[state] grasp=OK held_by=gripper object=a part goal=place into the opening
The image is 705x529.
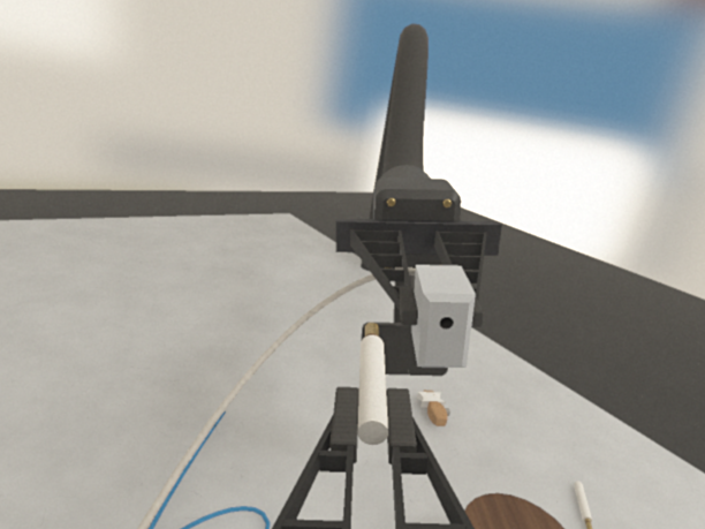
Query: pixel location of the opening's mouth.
[446, 323]
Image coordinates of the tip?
[371, 327]
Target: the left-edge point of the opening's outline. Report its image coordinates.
[439, 324]
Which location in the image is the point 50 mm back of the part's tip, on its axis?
[372, 417]
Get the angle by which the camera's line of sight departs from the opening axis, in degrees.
30°
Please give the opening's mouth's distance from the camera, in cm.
18.0 cm
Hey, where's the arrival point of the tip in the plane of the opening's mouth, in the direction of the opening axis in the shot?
[371, 320]
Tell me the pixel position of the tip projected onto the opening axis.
[448, 330]
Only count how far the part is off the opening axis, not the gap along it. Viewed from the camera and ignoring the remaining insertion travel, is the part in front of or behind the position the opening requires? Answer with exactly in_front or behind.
in_front
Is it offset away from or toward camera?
Toward
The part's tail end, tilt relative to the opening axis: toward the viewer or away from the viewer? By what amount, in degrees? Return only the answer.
0°
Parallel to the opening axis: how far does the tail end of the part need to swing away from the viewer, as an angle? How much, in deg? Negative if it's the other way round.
0
